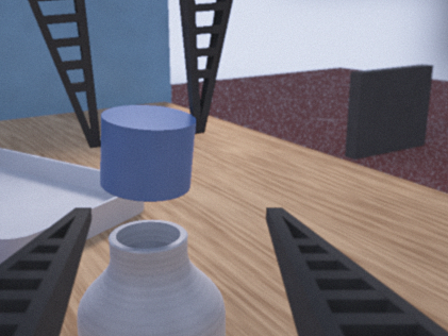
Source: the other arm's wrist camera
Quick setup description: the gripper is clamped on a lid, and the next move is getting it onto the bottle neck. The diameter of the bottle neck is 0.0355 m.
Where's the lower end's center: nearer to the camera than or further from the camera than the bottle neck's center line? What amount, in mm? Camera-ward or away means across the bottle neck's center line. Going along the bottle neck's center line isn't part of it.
further, 1 mm
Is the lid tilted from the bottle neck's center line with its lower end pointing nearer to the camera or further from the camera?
further
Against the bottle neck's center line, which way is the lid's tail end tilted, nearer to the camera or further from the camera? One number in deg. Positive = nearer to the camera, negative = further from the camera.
3
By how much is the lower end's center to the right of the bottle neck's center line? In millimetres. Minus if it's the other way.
0
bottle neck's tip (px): (148, 234)
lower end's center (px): (145, 183)
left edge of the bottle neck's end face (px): (110, 236)
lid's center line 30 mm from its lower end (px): (148, 117)
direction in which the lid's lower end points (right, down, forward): [-0.07, 0.94, 0.34]
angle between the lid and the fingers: 10°
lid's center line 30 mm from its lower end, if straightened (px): (142, 116)
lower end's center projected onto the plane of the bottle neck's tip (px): (147, 233)
